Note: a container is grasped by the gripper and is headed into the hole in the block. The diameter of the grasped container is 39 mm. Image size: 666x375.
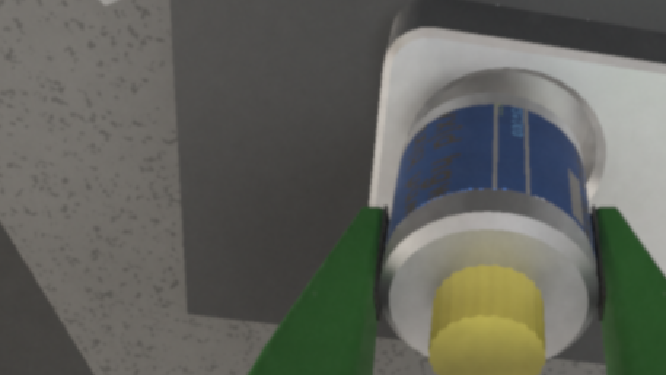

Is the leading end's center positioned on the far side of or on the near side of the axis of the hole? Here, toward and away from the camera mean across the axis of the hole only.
near side

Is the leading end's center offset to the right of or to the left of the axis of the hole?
left

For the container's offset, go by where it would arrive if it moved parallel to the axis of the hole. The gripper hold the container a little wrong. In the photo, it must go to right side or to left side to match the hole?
Right side
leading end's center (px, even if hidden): [491, 167]
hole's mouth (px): [505, 159]
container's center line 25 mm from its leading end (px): [489, 243]
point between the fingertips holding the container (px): [489, 218]
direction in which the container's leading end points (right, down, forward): [0.02, -0.64, 0.77]
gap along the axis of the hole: 10.3 mm
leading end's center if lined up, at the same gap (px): [506, 184]
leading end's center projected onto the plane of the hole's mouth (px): [491, 142]
